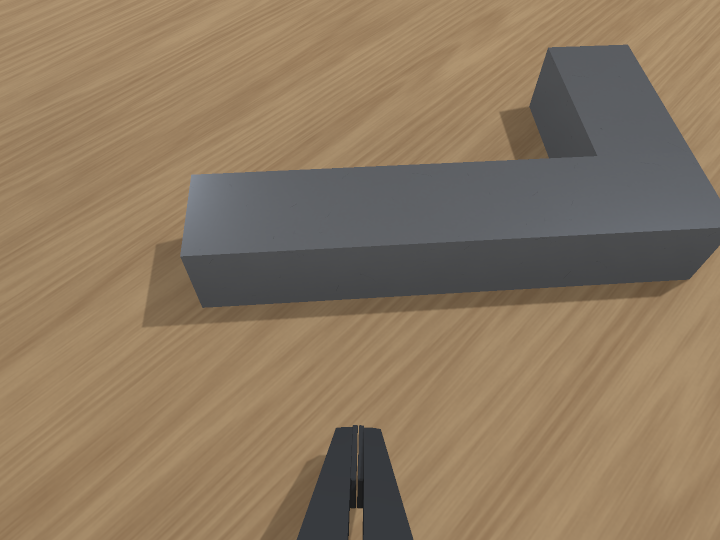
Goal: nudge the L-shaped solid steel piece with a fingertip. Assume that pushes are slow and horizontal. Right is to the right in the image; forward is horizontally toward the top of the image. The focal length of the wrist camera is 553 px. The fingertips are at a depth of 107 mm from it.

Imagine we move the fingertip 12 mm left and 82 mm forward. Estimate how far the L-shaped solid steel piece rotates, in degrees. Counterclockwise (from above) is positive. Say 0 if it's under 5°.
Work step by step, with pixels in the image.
The push goes from (358, 437) to (316, 143).
In the image, it goes mostly up.
The center of mass is at (494, 198). Projected to the push's height, it's at (491, 206).
The push's line passes left of the center of mass.
Pushing up, left of the center of mass, turns it clockwise.
Answer: -35
